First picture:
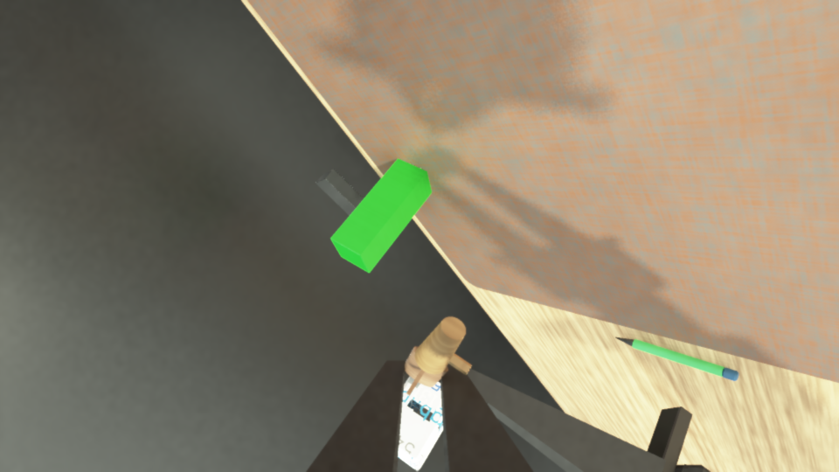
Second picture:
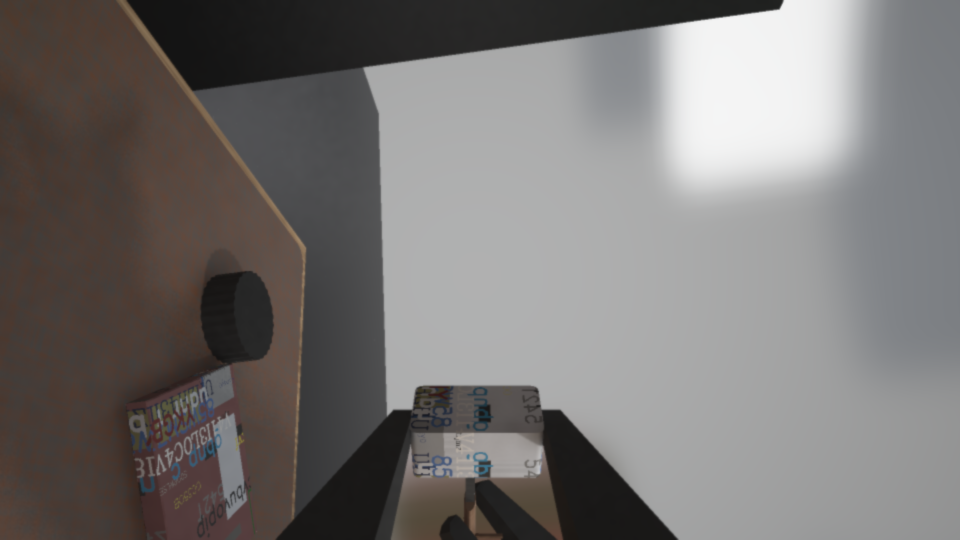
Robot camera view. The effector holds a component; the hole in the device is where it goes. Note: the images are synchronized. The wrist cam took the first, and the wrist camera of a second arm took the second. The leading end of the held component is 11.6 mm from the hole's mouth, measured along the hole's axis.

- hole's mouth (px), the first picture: [414, 405]
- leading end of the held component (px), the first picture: [414, 381]
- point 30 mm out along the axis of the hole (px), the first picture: [413, 374]
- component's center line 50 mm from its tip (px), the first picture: [451, 331]
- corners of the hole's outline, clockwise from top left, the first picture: [411, 397], [421, 404], [416, 412], [406, 405]
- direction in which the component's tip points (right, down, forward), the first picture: [-0.17, 0.47, 0.87]
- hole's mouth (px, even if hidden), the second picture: [482, 449]
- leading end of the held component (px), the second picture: [470, 474]
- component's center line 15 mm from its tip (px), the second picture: [469, 518]
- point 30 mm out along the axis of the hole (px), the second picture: [482, 524]
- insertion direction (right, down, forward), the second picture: [0.00, -0.88, -0.48]
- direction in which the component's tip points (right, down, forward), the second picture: [0.02, -0.95, -0.30]
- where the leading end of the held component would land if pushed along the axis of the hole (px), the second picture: [470, 443]
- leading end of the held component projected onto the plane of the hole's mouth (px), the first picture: [414, 393]
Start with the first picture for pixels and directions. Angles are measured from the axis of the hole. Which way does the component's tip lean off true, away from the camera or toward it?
Away
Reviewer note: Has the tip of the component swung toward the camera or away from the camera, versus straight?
The tip has swung 6° away from the camera.
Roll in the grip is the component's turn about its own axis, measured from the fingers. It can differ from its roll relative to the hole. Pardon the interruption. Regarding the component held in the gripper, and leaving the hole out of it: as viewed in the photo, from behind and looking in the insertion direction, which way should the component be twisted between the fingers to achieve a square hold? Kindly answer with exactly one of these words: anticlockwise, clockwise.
anticlockwise
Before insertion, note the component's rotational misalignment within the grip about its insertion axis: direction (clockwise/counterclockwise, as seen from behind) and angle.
Clockwise, 31°
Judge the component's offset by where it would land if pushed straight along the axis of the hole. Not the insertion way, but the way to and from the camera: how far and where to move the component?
4 mm closer to the camera
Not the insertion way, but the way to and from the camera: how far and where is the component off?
4 mm too far from the camera
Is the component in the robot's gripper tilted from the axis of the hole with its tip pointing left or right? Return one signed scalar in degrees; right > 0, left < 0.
-10
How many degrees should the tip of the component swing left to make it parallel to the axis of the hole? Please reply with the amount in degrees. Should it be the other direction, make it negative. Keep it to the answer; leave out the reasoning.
-10
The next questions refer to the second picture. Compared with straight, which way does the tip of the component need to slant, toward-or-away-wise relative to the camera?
Toward the camera
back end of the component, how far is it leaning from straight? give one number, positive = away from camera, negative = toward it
-11°
